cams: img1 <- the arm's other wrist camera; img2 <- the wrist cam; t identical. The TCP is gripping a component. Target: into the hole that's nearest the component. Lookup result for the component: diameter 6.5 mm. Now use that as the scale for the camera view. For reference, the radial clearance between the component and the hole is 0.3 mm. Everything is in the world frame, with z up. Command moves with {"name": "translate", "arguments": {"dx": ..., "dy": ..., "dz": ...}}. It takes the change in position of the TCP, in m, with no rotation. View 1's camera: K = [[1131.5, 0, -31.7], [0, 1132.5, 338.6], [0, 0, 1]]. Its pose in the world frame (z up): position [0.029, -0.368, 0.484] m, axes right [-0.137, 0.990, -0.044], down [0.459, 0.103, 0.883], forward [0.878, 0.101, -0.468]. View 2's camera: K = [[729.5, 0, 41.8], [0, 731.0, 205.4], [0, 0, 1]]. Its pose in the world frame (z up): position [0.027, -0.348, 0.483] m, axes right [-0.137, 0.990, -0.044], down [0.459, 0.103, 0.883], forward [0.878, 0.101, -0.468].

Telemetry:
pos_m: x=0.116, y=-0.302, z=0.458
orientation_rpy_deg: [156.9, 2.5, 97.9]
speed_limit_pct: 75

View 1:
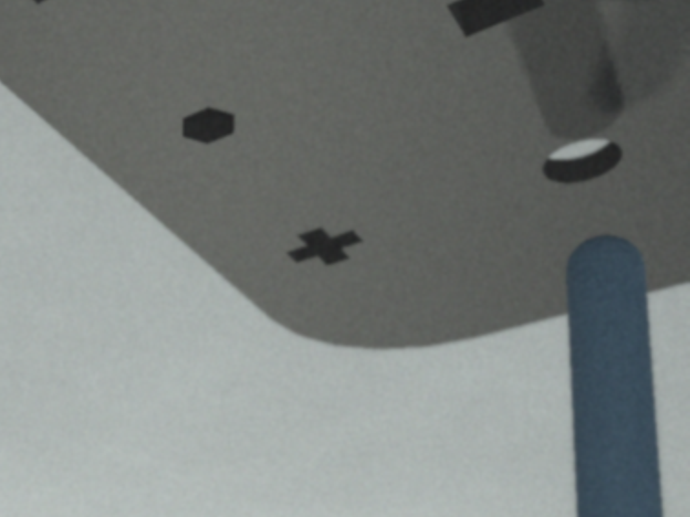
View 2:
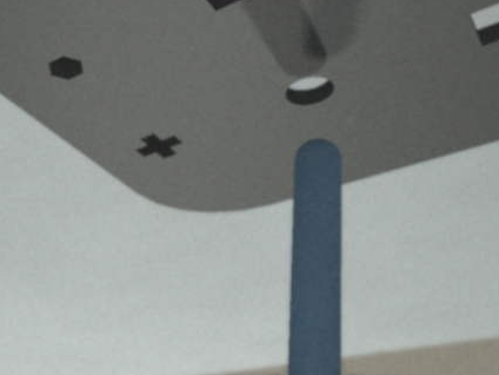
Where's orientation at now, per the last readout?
[156.9, 2.5, 97.9]

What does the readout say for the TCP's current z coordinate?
0.458

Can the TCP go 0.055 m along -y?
{"name": "translate", "arguments": {"dx": 0.000, "dy": -0.055, "dz": 0.000}}
